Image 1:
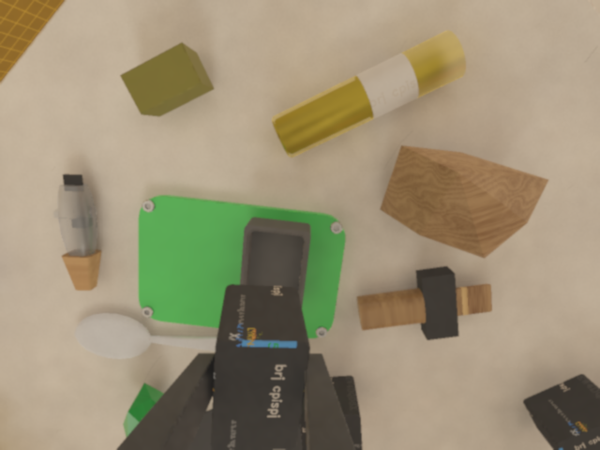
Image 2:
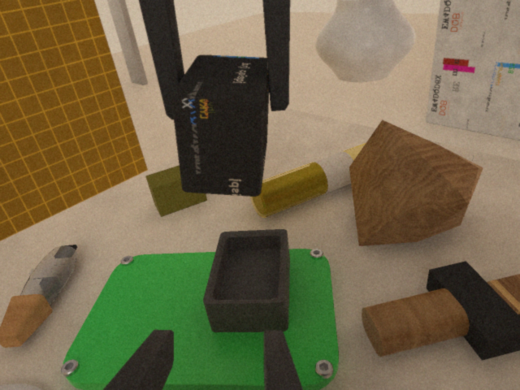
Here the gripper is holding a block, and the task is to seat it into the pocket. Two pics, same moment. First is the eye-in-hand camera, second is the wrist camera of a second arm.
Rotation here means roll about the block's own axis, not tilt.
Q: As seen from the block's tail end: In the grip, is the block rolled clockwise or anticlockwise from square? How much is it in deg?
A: clockwise, 5.7 deg

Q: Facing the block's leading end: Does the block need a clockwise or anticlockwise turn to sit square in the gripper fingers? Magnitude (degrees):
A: clockwise, 5.7 deg

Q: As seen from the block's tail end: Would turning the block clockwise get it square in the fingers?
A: no

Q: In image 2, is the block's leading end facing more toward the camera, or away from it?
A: away
